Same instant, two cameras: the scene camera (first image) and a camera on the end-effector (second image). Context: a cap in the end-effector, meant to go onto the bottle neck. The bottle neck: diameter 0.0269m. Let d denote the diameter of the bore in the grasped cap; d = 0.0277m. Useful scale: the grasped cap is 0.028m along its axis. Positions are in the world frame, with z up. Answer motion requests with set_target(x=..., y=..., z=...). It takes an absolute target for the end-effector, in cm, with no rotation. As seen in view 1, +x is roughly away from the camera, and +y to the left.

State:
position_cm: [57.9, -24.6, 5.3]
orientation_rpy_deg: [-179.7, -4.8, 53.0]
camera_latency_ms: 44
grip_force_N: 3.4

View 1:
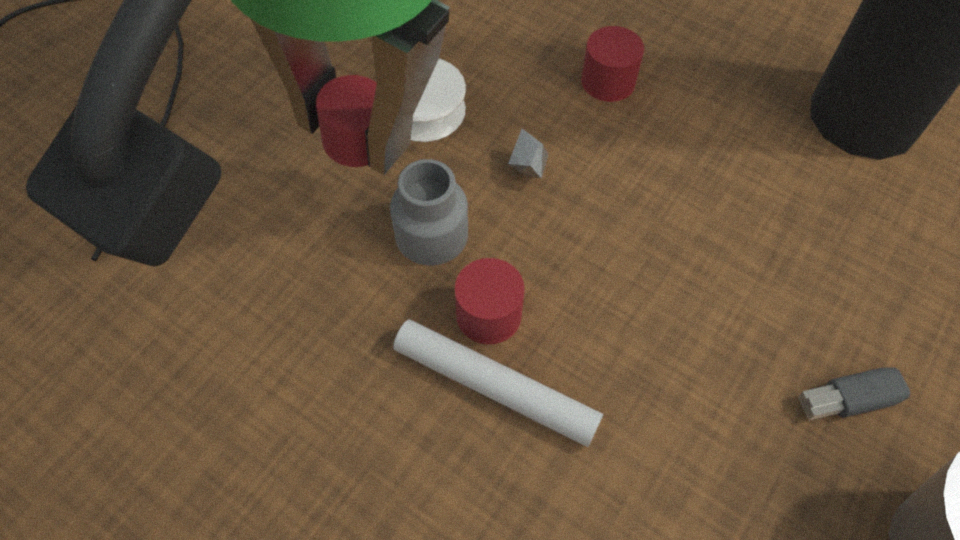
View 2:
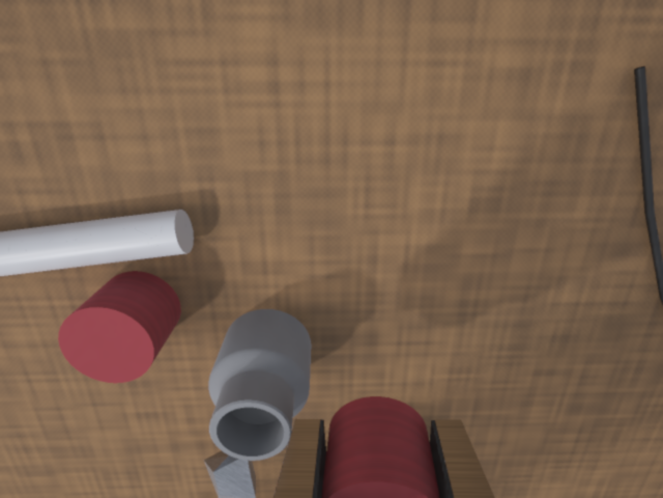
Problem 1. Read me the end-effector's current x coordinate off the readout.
57.9
